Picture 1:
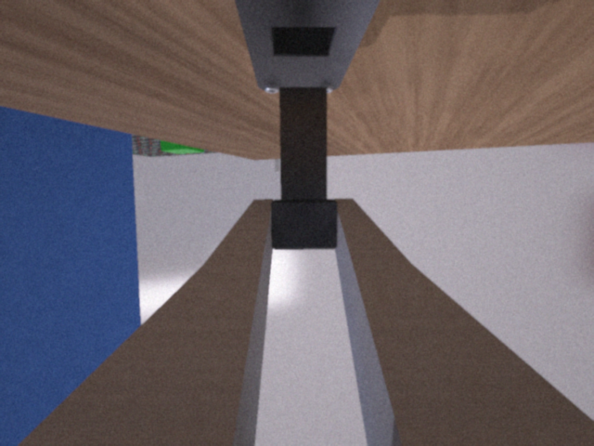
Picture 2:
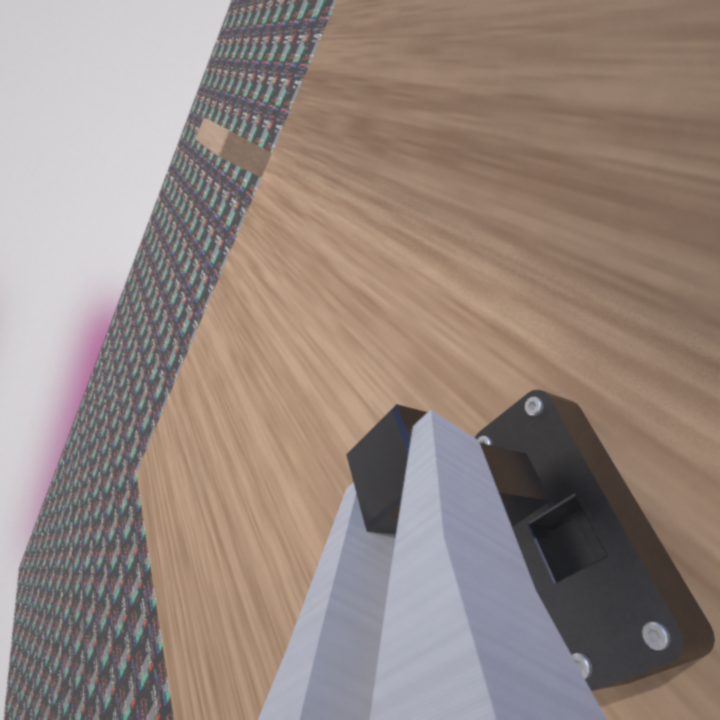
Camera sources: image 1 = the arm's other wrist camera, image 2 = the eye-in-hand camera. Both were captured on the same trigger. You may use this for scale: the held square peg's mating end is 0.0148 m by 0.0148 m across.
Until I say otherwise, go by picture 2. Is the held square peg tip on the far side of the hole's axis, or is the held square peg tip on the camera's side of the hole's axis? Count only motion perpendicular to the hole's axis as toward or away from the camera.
Far side
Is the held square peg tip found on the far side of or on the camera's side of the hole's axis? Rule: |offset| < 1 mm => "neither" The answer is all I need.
Far side
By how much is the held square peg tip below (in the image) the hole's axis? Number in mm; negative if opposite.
-11.2
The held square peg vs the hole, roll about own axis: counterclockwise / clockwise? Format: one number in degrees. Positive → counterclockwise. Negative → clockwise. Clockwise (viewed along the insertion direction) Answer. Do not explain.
2
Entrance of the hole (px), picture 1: (302, 43)
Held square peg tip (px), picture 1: (302, 94)
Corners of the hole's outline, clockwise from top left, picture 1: (271, 27), (335, 27), (327, 56), (273, 55)
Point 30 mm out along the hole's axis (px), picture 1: (302, 149)
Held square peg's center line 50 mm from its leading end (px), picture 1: (303, 242)
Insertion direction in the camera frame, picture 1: [-0.01, -1.00, -0.08]
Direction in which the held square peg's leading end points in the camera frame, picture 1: [-0.01, -1.00, -0.08]
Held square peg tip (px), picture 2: (518, 490)
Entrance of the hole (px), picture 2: (564, 538)
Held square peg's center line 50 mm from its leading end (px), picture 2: (381, 467)
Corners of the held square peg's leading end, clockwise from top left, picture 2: (489, 481), (526, 453), (551, 500), (510, 527)
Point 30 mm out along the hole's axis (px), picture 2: (493, 531)
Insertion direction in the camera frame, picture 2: [0.79, 0.24, 0.56]
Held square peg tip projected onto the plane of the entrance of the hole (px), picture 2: (540, 494)
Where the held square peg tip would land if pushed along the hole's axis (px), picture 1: (302, 63)
